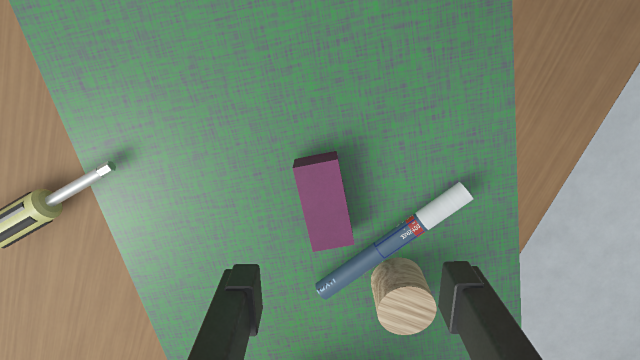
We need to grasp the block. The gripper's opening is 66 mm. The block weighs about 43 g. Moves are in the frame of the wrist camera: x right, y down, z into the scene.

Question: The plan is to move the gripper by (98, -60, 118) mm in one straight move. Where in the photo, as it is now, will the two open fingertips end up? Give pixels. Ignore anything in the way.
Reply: (432, 150) and (530, 148)

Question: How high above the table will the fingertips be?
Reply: 21 mm

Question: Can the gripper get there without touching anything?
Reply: Yes

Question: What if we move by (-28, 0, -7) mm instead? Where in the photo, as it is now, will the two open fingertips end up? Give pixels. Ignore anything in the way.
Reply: (179, 292) and (366, 290)

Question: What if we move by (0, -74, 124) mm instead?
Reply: (288, 130) and (383, 128)

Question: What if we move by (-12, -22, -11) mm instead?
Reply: (220, 232) and (414, 230)

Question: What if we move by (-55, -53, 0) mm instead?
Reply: (112, 145) and (290, 142)

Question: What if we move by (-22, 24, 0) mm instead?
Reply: (203, 350) and (381, 348)

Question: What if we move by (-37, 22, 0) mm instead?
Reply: (161, 347) and (339, 345)

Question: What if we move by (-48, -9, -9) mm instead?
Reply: (118, 269) and (308, 267)

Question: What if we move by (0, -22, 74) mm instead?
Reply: (281, 212) and (398, 210)
